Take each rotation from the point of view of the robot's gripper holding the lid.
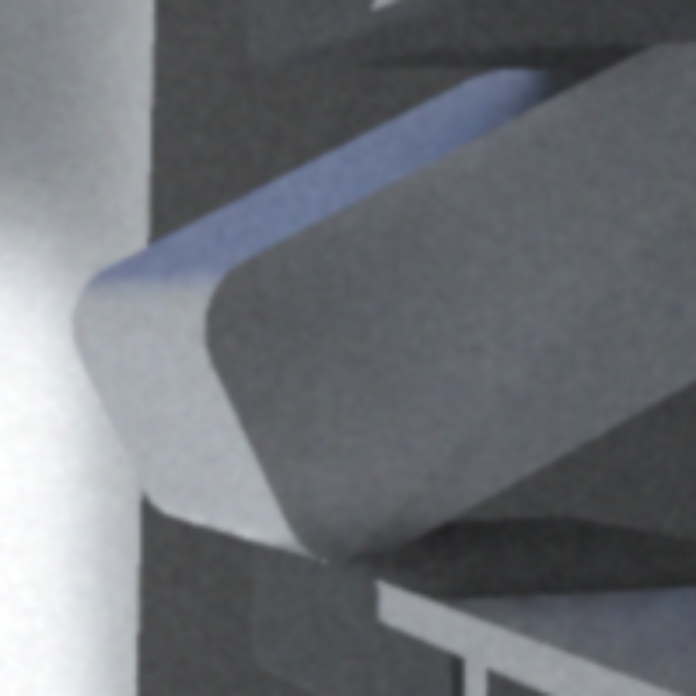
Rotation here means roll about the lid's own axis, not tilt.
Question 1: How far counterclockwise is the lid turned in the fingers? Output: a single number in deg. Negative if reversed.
26

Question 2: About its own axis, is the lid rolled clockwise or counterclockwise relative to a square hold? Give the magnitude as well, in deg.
counterclockwise, 26 degrees
